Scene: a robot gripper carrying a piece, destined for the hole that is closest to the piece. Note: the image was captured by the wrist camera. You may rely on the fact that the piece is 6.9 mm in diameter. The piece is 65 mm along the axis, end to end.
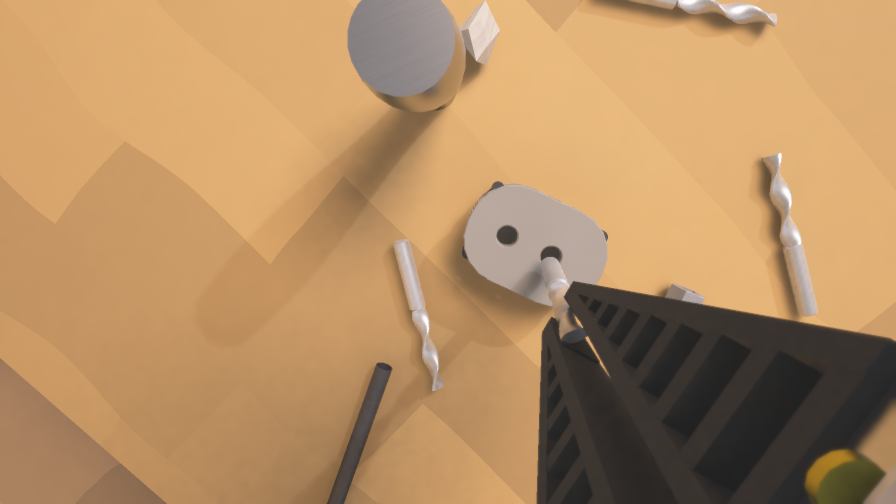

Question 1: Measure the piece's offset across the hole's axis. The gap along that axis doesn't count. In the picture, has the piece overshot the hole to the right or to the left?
It has overshot to the left.
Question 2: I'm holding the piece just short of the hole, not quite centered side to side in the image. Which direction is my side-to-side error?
Leftward.
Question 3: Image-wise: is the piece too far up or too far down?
Too far down
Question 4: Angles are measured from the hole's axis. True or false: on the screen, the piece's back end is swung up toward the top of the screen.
False
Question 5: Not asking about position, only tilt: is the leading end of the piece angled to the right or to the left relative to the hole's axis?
Right
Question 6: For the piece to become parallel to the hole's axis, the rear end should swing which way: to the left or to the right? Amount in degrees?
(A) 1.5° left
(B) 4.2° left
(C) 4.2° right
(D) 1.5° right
D
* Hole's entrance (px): (551, 256)
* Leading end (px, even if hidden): (549, 265)
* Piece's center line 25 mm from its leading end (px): (557, 285)
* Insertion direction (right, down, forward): [0.06, -0.18, 0.98]
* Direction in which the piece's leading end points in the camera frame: [0.09, -0.23, 0.97]
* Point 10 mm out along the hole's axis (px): (554, 262)
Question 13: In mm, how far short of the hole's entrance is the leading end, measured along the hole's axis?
Unclear when looking along the axis: about 0 to 14 mm. A look from the side would settle it.
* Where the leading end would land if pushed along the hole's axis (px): (548, 262)
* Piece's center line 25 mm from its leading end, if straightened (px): (559, 282)
